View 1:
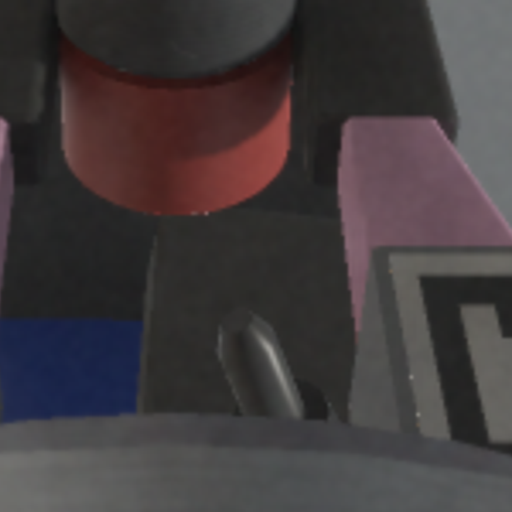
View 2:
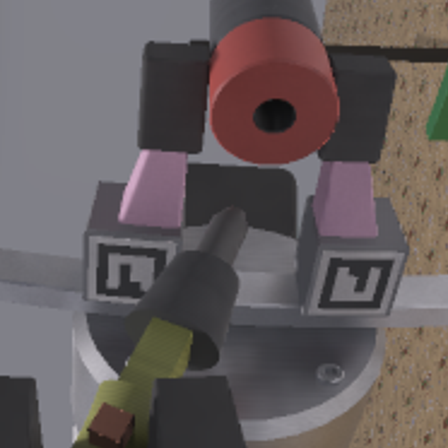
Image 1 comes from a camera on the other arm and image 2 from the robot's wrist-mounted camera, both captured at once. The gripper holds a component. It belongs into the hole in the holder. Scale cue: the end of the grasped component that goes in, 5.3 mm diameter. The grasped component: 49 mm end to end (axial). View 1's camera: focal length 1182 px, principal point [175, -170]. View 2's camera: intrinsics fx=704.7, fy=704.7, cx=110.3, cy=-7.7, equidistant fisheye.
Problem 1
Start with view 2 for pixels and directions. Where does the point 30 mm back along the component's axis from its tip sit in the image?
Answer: [145, 389]
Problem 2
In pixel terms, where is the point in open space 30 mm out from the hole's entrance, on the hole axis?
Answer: [290, 267]
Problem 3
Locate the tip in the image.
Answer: [235, 213]
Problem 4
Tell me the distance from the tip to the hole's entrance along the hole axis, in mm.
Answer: 13.3 mm
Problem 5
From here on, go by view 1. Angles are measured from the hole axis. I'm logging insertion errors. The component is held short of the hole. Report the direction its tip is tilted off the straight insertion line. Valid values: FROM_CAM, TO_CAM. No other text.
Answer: FROM_CAM
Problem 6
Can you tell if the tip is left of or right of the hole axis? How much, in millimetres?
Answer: Right, 5.6 mm
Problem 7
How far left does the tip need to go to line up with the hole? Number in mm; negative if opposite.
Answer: 5.6
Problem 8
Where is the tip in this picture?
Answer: [236, 320]
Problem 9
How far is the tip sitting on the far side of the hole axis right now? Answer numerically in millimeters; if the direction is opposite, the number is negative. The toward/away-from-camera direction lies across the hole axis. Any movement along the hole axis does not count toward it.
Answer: -7.6
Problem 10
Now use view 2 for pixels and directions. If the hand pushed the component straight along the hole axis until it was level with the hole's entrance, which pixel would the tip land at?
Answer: [233, 154]
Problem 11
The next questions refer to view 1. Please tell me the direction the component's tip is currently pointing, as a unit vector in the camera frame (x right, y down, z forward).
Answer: [-0.33, -0.90, -0.29]
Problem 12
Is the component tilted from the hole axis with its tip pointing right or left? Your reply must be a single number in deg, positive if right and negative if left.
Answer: -20
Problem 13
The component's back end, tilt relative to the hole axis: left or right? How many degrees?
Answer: Right, 20 deg
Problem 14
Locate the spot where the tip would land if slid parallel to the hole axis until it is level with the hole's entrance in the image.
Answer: [240, 200]
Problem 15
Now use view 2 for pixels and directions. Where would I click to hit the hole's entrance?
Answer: [274, 116]
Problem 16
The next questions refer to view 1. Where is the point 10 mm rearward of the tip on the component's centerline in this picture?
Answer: [272, 407]
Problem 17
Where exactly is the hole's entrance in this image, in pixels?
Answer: [175, 140]
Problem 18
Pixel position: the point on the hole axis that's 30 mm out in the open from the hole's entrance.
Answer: [175, 386]
